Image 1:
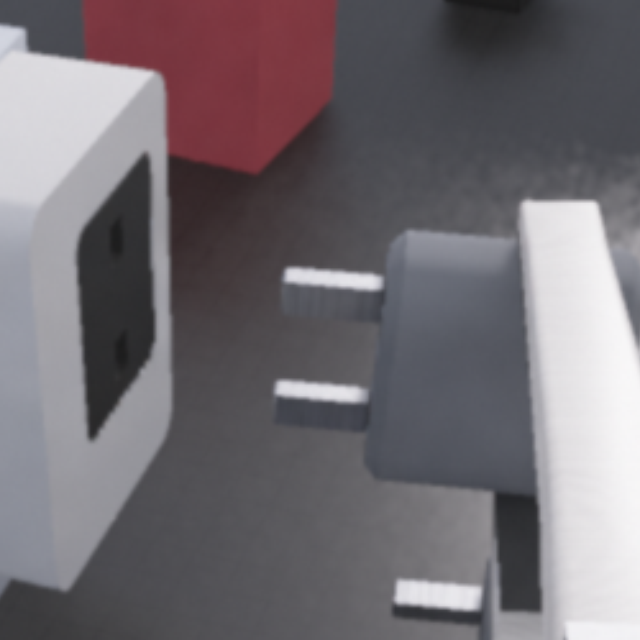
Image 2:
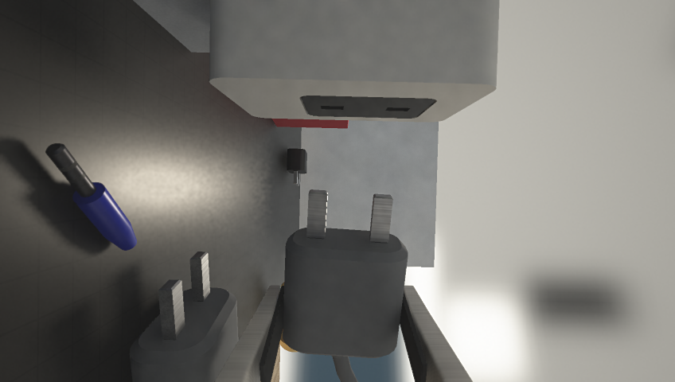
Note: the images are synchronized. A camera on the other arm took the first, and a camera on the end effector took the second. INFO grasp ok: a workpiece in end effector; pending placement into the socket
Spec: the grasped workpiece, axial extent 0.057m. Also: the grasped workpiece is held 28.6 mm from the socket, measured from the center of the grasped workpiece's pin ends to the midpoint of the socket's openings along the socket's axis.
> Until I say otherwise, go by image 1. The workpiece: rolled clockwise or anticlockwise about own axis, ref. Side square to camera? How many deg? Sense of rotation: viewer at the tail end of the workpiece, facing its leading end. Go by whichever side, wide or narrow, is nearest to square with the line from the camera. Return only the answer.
anticlockwise, 33.5°
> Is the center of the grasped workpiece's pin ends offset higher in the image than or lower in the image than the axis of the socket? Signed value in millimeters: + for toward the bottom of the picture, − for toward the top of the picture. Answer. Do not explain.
3.1
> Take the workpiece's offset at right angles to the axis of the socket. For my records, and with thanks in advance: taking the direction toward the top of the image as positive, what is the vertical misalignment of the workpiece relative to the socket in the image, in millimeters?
-3.1 mm
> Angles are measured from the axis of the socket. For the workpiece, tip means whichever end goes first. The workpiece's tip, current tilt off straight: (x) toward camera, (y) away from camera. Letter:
x
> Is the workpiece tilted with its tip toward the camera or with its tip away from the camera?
It's tilted 12.4° with its tip toward the camera.
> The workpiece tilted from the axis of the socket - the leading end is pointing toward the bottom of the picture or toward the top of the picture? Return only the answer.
down
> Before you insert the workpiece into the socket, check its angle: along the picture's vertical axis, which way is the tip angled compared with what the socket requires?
Down
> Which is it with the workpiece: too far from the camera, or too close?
Too far from the camera, 2.5 mm.
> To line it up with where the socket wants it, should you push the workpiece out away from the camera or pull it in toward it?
Pull in
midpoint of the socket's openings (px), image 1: [119, 299]
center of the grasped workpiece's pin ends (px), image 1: [277, 348]
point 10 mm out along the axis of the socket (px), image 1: [173, 309]
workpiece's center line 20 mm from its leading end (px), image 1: [396, 359]
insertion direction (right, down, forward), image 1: [-0.93, -0.24, 0.27]
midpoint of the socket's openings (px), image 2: [364, 108]
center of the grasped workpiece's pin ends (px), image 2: [350, 193]
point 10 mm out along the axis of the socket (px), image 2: [364, 138]
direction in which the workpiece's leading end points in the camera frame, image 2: [0.07, -0.97, -0.25]
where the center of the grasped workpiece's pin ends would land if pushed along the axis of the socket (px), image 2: [353, 108]
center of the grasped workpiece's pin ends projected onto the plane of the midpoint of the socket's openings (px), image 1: [120, 318]
